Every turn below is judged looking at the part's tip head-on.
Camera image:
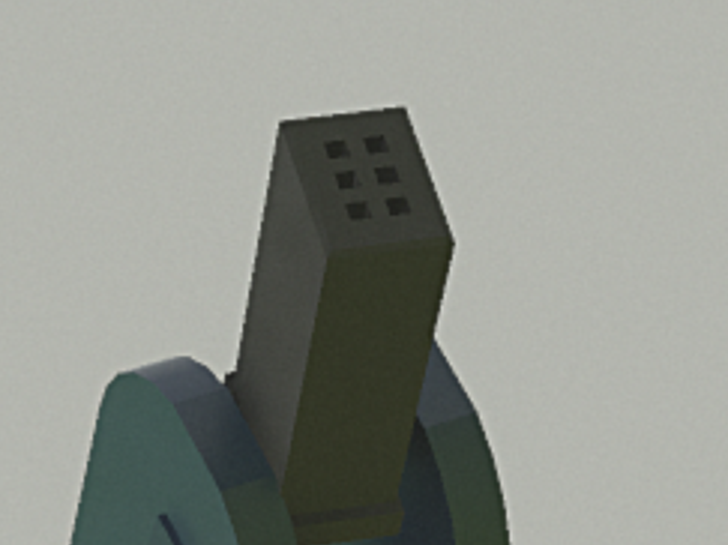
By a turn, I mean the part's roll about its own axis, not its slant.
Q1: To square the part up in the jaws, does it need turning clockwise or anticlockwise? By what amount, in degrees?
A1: Anticlockwise, 11 degrees

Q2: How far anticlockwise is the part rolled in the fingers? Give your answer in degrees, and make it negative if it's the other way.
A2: -11
